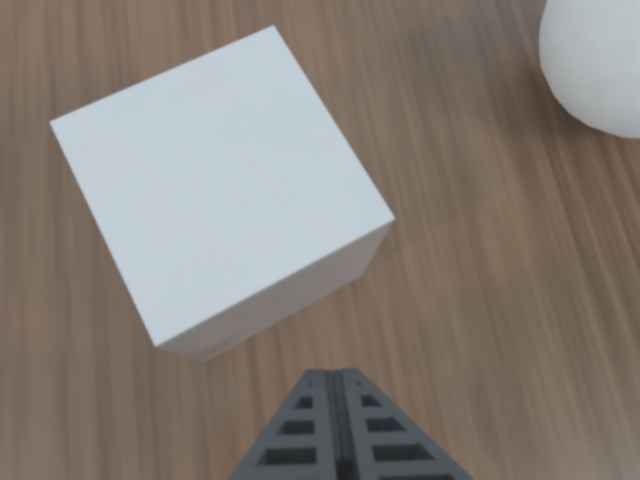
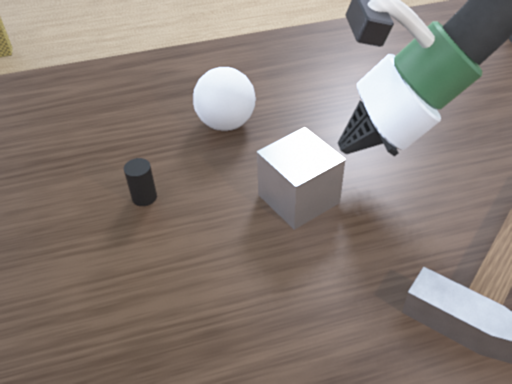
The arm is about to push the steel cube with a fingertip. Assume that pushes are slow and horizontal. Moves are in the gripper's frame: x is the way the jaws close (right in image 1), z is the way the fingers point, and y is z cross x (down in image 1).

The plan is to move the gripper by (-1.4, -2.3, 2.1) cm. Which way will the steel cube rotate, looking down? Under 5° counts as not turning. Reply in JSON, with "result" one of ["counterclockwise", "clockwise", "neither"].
{"result": "neither"}

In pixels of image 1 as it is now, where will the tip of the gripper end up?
(277, 266)

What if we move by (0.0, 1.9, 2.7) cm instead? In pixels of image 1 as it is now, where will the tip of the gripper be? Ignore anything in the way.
(324, 371)

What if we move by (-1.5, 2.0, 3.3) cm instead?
(277, 363)

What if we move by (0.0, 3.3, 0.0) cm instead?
(328, 473)

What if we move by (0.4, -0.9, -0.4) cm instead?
(350, 365)

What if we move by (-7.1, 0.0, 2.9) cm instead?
(87, 323)

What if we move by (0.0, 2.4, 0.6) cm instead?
(328, 433)

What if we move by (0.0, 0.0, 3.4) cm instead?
(323, 308)
